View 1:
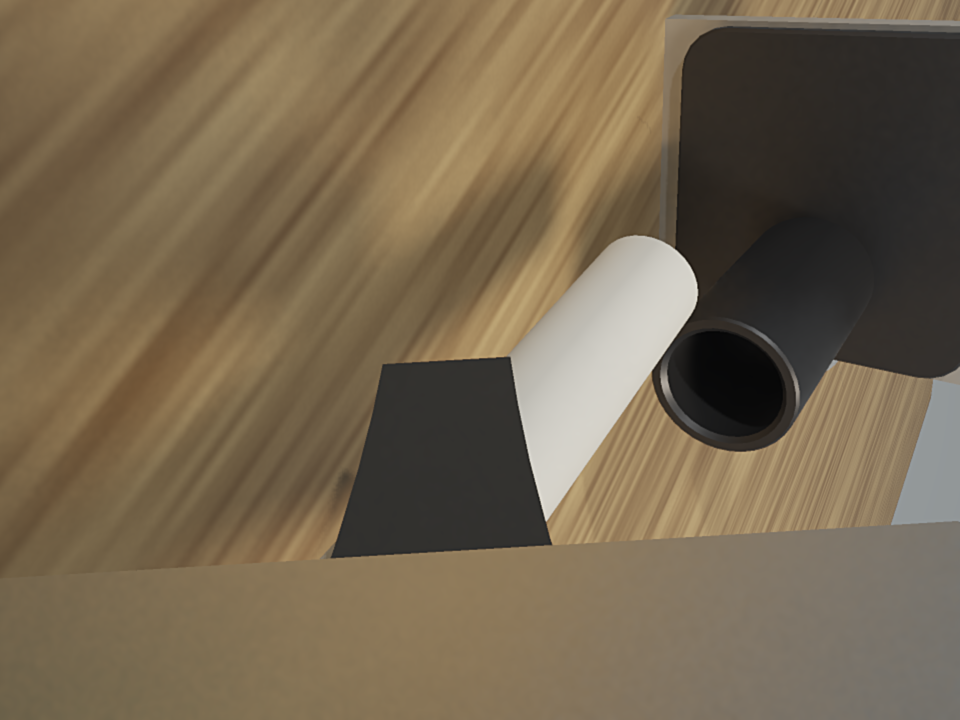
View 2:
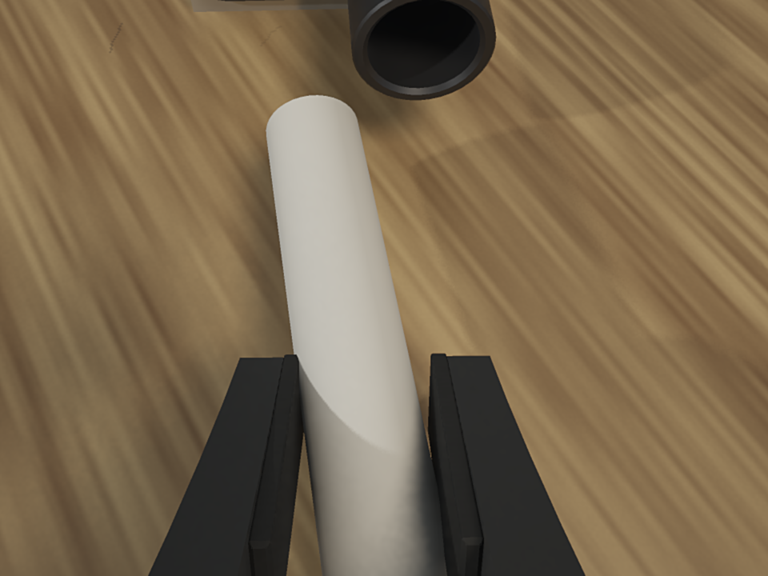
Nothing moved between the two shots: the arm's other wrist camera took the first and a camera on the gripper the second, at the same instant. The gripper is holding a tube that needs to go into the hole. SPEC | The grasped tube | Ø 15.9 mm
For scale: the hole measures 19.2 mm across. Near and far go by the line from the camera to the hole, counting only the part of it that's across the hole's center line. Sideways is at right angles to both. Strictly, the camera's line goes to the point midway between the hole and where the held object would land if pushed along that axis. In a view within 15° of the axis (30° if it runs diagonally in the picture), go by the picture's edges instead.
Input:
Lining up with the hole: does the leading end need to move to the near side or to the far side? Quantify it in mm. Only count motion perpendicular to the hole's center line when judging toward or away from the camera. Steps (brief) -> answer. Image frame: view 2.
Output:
View 2: leading end at (312, 130), hole at (424, 50)
View 1: leading end at (645, 284), hole at (721, 387)
Let g be the gap along the axis, d the offset away from view 2's camera, and s the offset to the right in view 2
s ≈ -20.3 mm
In view 2 it looks 9.6 mm out along the axis: 0.69 g + 0.72 d + 0.08 s = 9.6
In view 1 it looks -17.8 mm across the axis (right is positive): -0.84 d + 0.54 s = -17.8
Solving: g = 7.8 mm, d = 8.1 mm
Answer: 8.1 mm to the near side

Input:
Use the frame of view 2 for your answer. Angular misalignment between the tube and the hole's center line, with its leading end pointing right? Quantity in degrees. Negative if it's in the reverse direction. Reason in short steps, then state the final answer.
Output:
Leading end at (312, 130)
50 mm back along its center line: (358, 395)
If it were straight, that would be at (323, 405)
The difference has a component of 36.0 px right
At about 7.21 px/mm, that's 36.0 / 7.21 = 5.0 mm
Its rear end leans asin(5.0 / 50) = 6° that way, so its leading end points left
Answer: -6

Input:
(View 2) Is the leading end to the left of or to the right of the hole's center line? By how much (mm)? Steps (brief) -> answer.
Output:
Leading end at (312, 130), hole at (424, 50)
Gap along the axis ≈ 8.0 mm
Pushed straight in, it lands at (311, 95)
Its miss has a component of 116.7 px left
Scale that way ≈ 5.76 px/mm
Offset = 116.7 / 5.76 = 20.3 mm
Answer: 20.3 mm left

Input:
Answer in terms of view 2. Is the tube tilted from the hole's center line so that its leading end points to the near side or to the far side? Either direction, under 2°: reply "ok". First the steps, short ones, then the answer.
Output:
If it were straight, the tube would be seen about 49° from end-on
It's seen about 46° from end-on
Its rear end leans 49 - 46 = 3° to the near side, so its leading end points to the far side
Answer: Far side
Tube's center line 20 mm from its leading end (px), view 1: (588, 355)
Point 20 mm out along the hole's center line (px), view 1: (670, 451)
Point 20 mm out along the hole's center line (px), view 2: (437, 142)
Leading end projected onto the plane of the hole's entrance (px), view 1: (667, 264)
